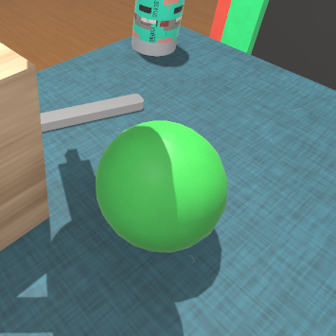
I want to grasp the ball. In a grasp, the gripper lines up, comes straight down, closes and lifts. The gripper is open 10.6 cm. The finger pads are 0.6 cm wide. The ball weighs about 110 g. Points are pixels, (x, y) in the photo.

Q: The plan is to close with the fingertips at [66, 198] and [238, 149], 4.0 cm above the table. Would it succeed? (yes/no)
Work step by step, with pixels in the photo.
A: Way in: clear.
The fingers overlap it by 3.0 cm from their tips.
Width at the pads: 6.7 cm
Once gripped, the pads press on it about 10° from head-on.
Weight: about 110 g
Center of mass: [158, 184], 0.4 cm horizontally from the middle of where it's gripped
The pads can hold that.
Answer: yes
